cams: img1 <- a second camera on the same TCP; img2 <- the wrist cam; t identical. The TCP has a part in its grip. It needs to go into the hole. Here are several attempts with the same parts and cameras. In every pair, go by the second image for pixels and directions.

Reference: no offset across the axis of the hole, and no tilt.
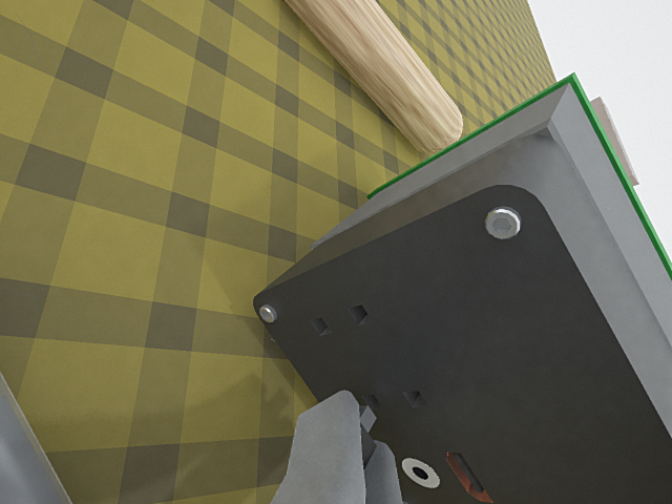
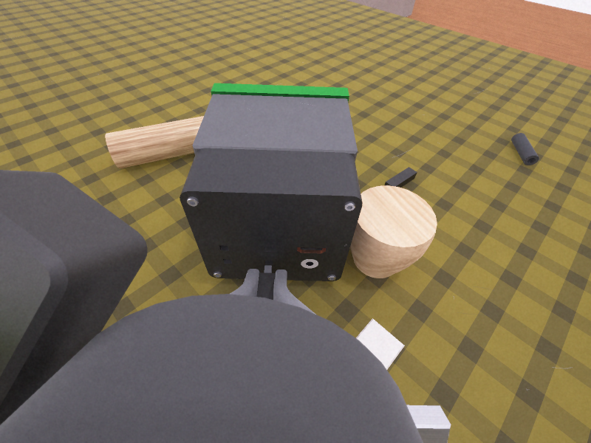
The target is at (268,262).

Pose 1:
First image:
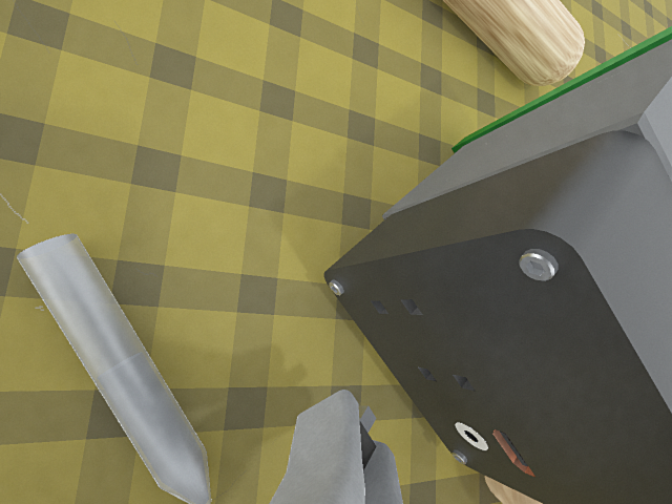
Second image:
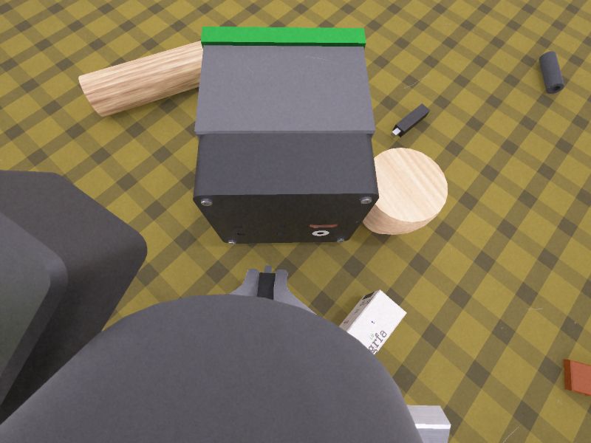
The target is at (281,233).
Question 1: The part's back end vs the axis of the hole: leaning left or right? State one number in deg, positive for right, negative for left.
-4

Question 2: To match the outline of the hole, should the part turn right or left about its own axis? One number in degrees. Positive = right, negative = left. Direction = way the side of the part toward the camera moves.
-3

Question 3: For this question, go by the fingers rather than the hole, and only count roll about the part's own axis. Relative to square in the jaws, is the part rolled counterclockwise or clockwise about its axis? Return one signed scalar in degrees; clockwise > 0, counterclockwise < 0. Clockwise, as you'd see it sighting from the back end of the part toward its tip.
3

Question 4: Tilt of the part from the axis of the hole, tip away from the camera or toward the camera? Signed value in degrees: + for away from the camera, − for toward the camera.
20

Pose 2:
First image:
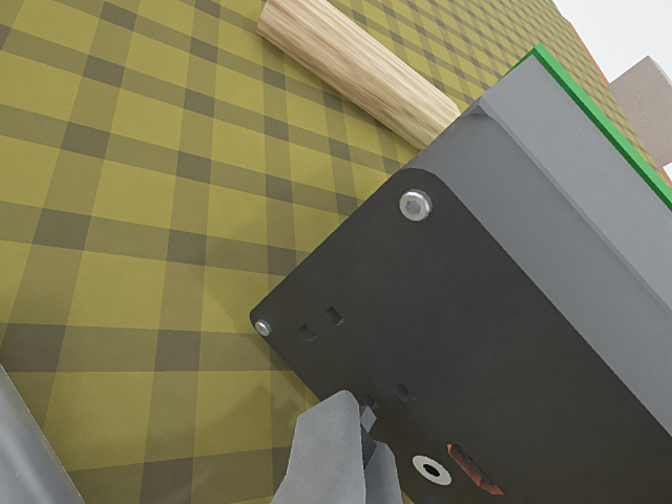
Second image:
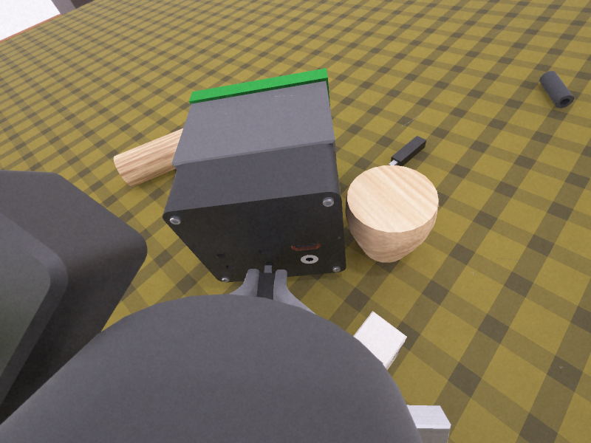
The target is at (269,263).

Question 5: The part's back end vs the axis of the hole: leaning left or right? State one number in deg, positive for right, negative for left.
-2

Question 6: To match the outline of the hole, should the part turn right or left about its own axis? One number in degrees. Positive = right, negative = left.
-11

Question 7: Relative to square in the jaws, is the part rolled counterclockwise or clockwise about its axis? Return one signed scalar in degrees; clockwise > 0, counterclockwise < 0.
0

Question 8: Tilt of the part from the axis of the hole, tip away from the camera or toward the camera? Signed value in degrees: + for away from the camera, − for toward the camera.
4

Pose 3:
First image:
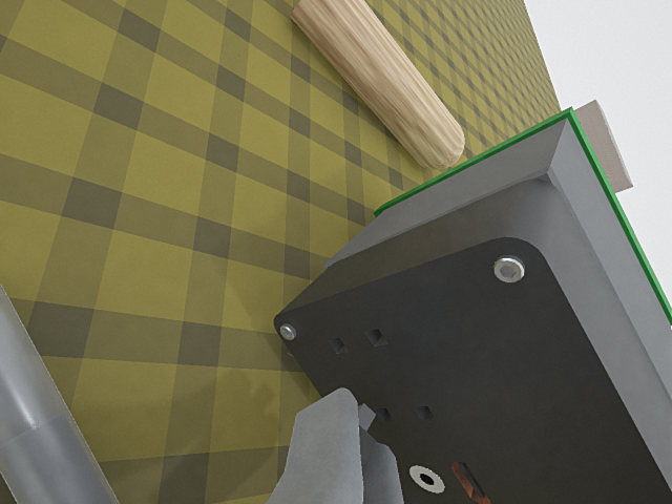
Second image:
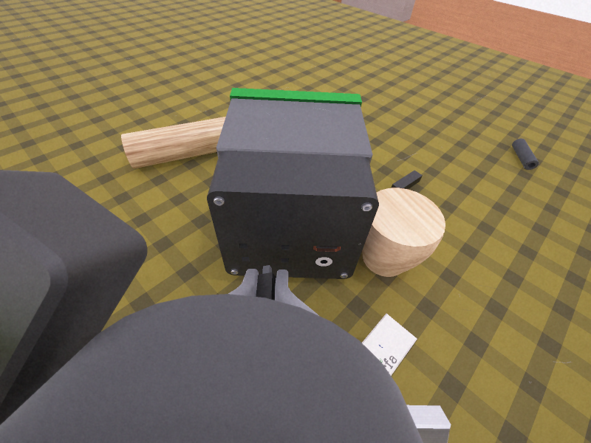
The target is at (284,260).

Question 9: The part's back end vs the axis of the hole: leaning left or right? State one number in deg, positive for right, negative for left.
2

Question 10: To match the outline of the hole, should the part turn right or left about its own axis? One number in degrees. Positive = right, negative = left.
19

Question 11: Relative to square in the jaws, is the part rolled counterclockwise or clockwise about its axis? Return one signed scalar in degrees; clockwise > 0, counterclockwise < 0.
-18

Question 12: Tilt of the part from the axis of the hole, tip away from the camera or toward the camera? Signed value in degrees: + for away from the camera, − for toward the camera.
-3

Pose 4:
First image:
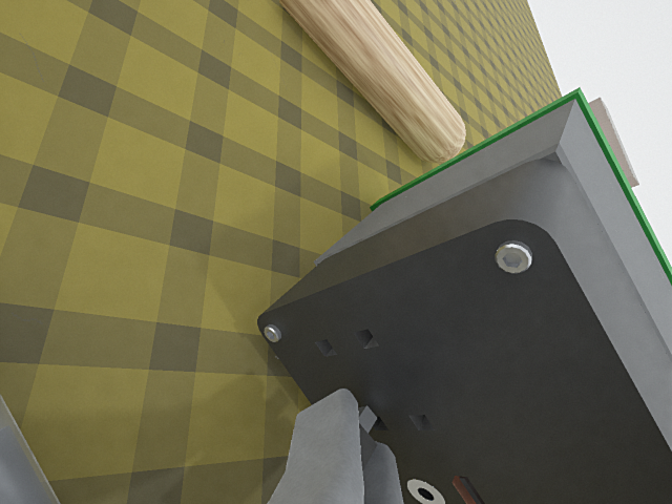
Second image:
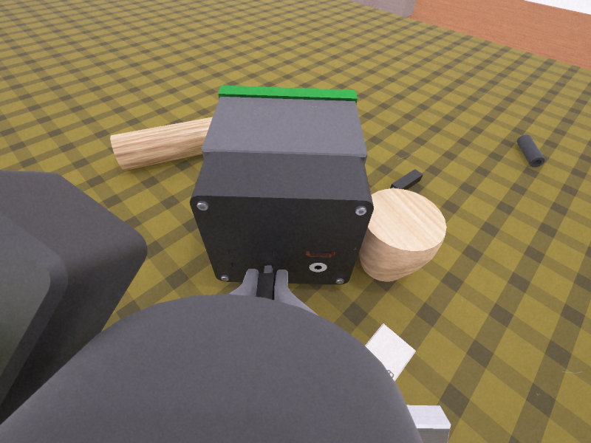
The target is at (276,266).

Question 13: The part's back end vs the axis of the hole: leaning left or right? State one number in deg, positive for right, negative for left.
-1

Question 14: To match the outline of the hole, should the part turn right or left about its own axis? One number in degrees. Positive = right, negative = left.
10

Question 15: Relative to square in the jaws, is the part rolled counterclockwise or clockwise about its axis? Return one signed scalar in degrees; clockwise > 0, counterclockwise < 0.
-10

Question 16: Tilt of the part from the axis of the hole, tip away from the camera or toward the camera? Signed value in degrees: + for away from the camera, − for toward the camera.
-1

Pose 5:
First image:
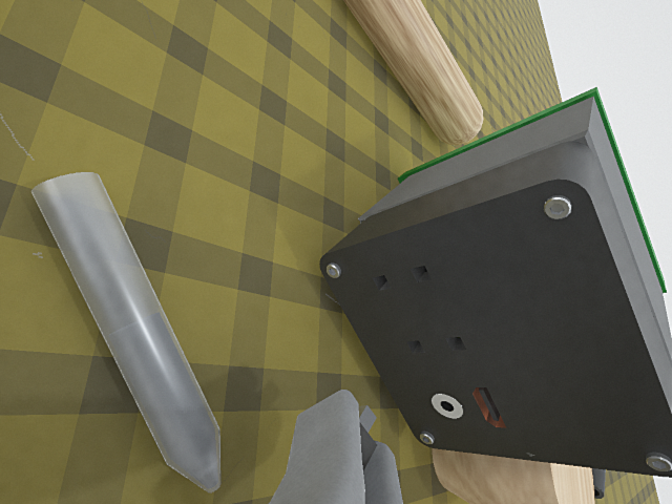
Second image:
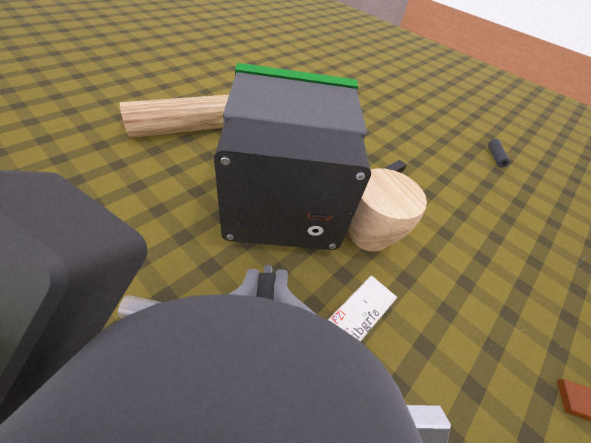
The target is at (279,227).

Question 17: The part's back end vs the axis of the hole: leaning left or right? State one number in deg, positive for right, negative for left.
0

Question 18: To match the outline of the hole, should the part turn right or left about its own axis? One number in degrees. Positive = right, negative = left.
10

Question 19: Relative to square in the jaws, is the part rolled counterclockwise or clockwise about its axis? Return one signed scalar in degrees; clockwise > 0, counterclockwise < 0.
-4

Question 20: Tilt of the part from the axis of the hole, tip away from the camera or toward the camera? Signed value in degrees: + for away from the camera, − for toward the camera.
0
